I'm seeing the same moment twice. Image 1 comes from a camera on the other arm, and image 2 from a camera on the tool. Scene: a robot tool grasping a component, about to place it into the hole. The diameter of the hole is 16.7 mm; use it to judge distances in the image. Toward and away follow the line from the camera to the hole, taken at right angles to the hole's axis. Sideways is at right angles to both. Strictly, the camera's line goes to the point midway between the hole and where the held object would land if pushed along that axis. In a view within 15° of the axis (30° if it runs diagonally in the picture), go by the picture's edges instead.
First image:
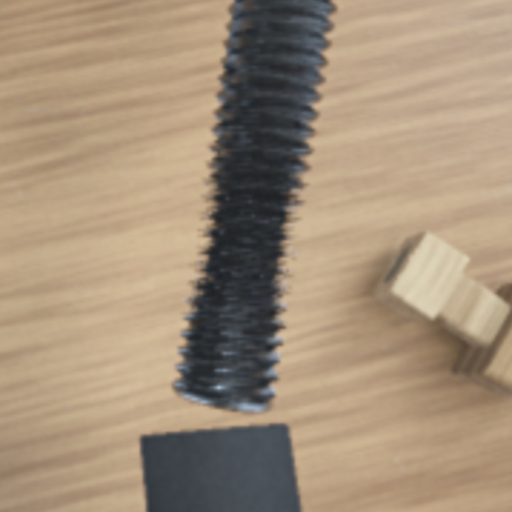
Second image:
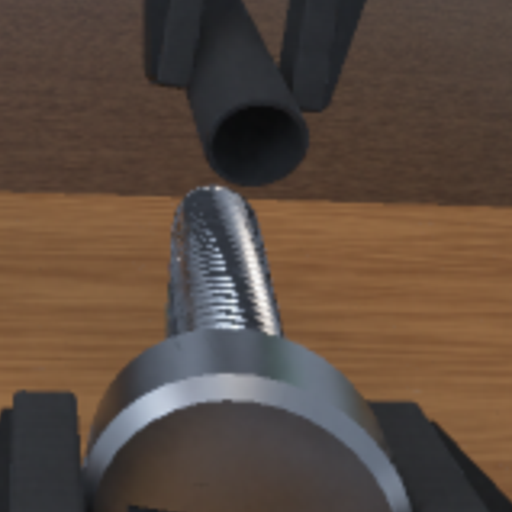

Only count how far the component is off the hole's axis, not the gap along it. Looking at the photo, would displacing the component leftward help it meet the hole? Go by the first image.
Yes
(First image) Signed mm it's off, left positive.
-1.8 mm
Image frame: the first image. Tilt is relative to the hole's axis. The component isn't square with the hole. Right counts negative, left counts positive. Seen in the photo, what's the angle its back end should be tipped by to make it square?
15.6°
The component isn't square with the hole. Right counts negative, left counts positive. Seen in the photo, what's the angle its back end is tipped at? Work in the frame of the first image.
-15.6°
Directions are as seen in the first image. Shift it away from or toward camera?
Toward
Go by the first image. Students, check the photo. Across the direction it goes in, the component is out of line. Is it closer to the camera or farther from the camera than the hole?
Farther
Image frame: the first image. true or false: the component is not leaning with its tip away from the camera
false
